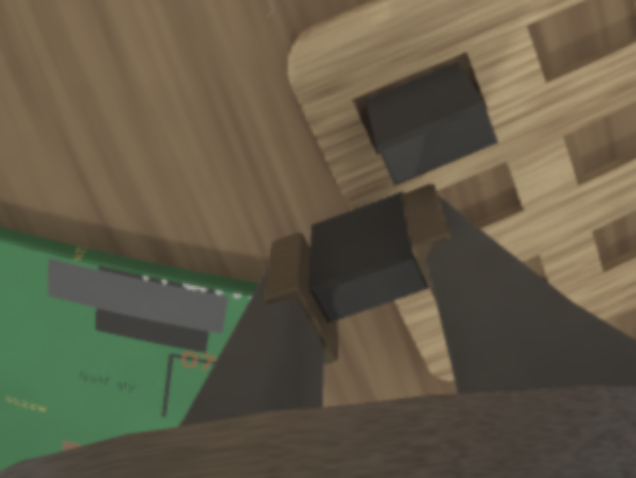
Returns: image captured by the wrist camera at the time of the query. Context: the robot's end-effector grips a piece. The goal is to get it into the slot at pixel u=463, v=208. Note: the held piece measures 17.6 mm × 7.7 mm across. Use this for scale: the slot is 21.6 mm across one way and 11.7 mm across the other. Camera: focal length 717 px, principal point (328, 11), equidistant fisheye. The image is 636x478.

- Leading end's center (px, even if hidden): (364, 223)
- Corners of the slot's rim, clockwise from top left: (399, 205), (507, 161), (524, 210), (420, 253)
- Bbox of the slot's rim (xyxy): [399, 161, 524, 253]
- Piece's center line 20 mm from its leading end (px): (370, 285)
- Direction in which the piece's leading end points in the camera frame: [0.00, -0.22, 0.97]
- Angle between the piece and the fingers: 0°
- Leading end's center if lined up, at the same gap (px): (467, 219)
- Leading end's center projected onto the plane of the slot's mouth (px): (362, 212)
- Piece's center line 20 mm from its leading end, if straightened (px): (374, 286)

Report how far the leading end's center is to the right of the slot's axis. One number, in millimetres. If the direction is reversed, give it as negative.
-18.2

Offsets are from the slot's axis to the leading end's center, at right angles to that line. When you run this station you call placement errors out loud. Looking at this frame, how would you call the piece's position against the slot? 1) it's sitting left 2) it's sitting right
1

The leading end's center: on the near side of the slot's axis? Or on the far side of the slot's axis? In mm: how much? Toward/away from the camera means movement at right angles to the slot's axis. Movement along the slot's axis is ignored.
Near side, 5.4 mm

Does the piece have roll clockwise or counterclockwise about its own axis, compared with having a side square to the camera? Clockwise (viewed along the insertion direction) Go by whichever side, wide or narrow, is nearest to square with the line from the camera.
Counterclockwise
